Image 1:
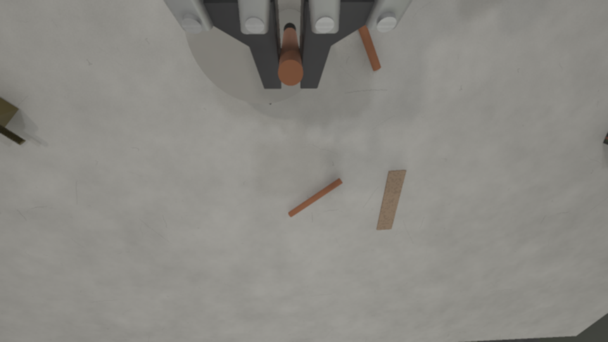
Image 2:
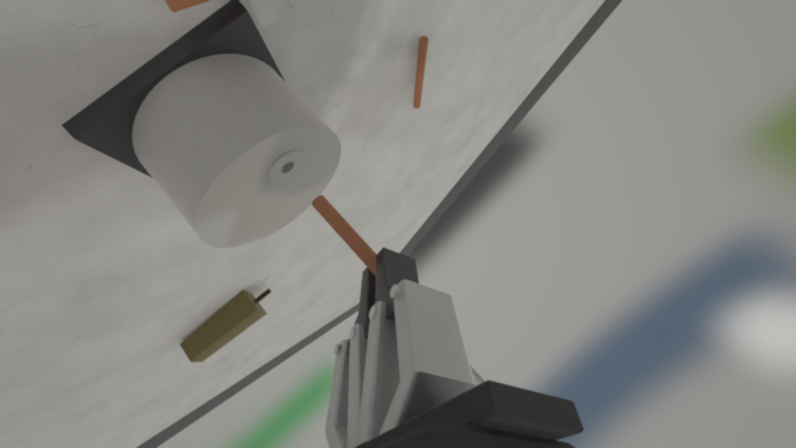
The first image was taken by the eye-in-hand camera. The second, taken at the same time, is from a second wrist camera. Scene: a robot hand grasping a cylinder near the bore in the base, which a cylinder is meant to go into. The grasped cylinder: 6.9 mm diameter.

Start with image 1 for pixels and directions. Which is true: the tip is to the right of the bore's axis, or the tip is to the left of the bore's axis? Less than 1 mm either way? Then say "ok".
ok
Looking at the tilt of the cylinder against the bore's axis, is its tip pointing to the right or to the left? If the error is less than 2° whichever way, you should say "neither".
neither
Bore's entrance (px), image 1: [289, 29]
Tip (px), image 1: [289, 35]
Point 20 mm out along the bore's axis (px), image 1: [289, 34]
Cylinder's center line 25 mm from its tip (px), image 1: [290, 44]
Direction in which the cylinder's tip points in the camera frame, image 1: [-0.02, -0.59, 0.81]
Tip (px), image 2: [317, 200]
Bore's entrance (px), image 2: [287, 167]
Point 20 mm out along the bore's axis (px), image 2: [314, 197]
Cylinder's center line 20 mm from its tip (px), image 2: [345, 231]
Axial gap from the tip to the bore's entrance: 22 mm
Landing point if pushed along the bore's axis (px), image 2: [287, 167]
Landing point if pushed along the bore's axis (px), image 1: [289, 29]
